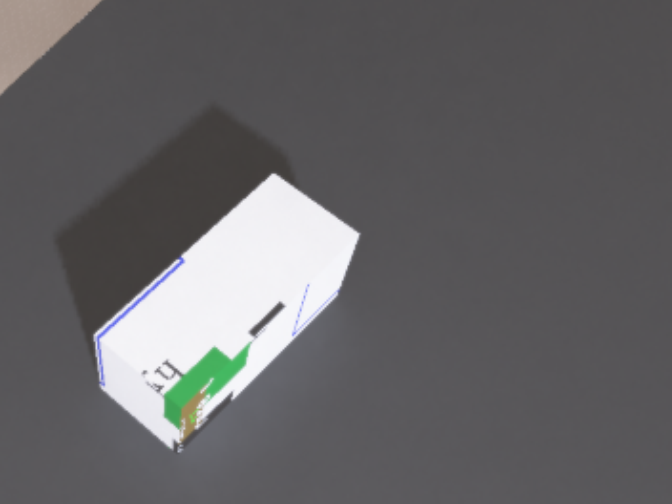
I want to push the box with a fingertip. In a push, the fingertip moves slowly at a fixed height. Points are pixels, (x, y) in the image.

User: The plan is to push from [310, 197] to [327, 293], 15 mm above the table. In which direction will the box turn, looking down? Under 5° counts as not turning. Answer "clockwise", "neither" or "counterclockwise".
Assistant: clockwise
